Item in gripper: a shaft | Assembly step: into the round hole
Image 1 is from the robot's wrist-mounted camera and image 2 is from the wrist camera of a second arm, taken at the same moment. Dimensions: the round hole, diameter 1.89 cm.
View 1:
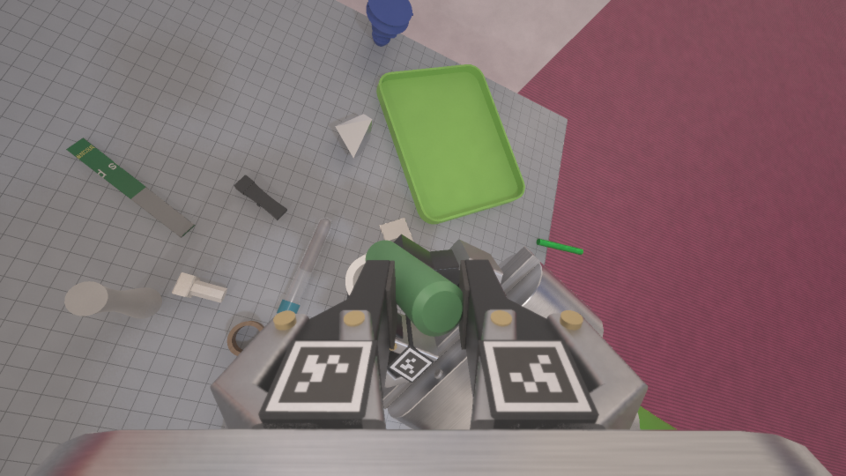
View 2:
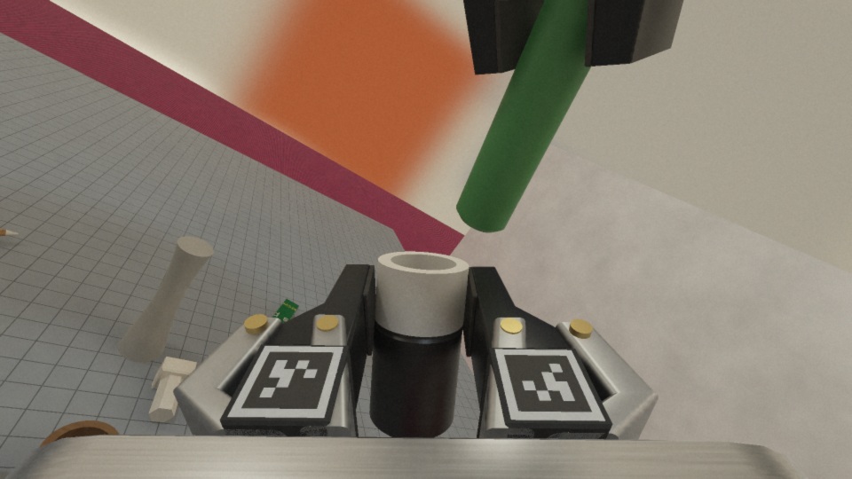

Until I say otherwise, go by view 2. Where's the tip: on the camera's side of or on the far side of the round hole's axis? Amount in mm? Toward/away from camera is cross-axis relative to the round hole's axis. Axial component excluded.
far side, 5 mm
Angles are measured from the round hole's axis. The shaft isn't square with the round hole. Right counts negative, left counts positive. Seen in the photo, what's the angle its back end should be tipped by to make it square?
16°
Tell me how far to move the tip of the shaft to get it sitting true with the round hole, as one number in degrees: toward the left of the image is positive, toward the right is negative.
-16°
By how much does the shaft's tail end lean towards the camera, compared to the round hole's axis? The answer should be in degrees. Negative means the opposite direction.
22
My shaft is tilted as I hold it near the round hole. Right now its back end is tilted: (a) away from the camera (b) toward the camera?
b
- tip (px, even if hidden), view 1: (382, 257)
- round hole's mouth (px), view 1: (372, 282)
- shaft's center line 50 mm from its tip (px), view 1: (427, 297)
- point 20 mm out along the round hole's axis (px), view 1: (361, 294)
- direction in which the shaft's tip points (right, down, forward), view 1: [-0.36, -0.18, 0.91]
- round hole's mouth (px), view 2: (423, 261)
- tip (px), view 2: (478, 221)
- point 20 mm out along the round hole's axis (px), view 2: (429, 191)
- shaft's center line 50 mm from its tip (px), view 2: (567, 35)
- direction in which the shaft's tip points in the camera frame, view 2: [-0.32, 0.79, 0.52]
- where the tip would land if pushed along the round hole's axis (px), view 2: (474, 262)
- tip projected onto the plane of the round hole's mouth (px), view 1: (388, 252)
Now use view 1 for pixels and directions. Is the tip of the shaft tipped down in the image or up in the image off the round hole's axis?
up
